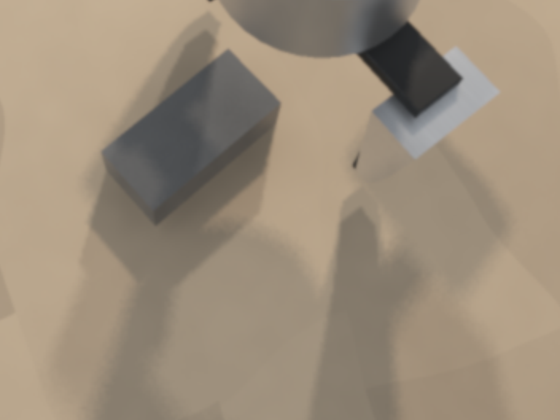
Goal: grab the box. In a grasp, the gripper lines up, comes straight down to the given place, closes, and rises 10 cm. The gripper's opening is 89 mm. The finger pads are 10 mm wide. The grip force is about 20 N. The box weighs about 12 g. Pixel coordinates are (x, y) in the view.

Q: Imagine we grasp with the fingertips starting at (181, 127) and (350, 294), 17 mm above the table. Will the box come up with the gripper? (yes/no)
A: no
